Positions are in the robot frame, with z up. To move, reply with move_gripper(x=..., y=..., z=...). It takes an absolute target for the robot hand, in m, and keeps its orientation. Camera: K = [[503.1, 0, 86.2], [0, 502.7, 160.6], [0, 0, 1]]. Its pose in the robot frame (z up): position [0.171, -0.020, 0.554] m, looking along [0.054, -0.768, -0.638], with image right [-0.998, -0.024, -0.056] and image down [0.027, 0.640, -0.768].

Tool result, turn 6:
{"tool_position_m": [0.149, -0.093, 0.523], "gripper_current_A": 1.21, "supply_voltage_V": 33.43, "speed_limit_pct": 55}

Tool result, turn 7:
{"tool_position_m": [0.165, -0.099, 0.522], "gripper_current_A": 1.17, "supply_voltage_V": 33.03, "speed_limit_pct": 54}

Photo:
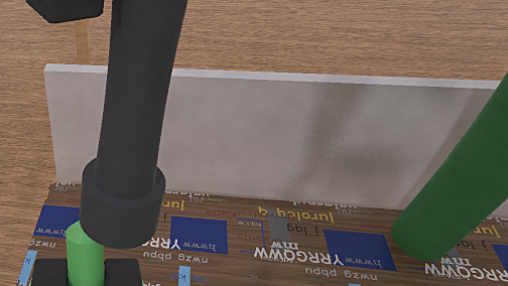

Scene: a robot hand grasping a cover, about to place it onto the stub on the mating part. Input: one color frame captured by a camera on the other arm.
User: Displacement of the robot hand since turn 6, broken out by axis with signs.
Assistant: [0.016, -0.006, -0.001]

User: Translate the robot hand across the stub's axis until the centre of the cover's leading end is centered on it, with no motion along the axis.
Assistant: move_gripper(x=0.173, y=-0.104, z=0.521)

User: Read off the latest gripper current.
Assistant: 1.17 A
